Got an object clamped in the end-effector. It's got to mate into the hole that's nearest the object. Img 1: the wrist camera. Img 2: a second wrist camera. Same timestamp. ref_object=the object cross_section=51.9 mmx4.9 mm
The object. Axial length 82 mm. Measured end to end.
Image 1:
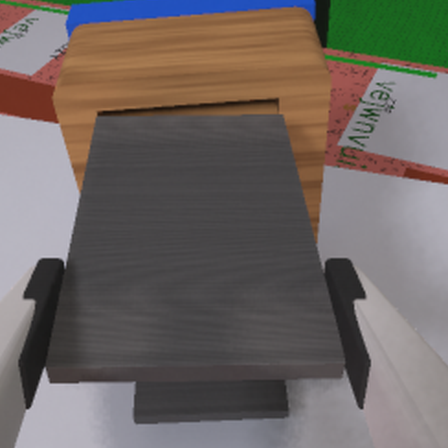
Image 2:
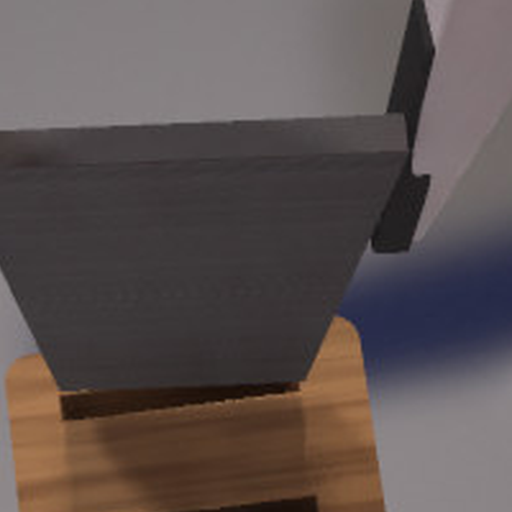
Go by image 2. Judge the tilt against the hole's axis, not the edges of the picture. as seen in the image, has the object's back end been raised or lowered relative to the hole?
it's been raised.

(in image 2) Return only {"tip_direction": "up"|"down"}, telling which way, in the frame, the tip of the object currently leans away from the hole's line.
{"tip_direction": "down"}

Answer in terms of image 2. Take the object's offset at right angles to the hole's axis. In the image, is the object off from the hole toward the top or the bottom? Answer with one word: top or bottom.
top

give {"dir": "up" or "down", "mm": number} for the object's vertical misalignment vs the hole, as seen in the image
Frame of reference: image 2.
{"dir": "up", "mm": 2}

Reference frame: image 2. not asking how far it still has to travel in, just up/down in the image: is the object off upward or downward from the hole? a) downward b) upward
b

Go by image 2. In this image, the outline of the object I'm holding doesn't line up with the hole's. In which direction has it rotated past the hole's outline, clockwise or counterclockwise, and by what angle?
Clockwise, 5°.
